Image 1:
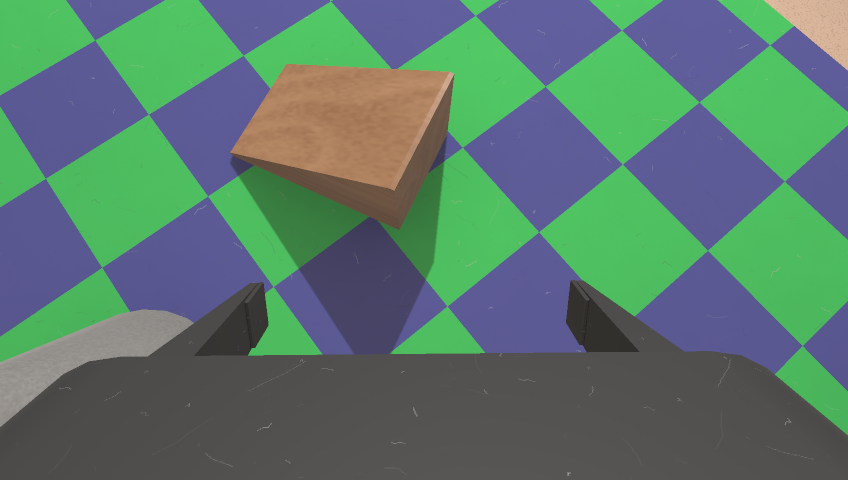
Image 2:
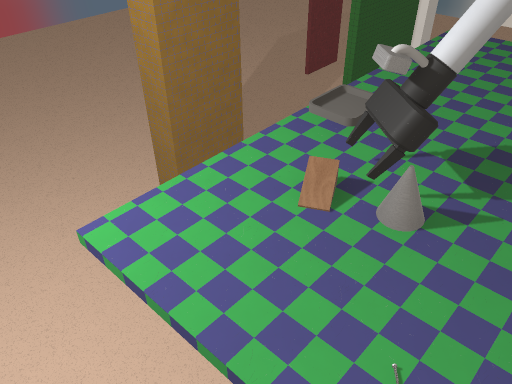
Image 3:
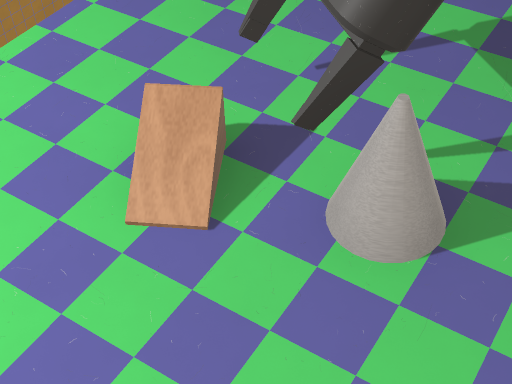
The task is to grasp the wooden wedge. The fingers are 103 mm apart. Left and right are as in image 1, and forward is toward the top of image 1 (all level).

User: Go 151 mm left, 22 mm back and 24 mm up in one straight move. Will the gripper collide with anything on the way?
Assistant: Yes
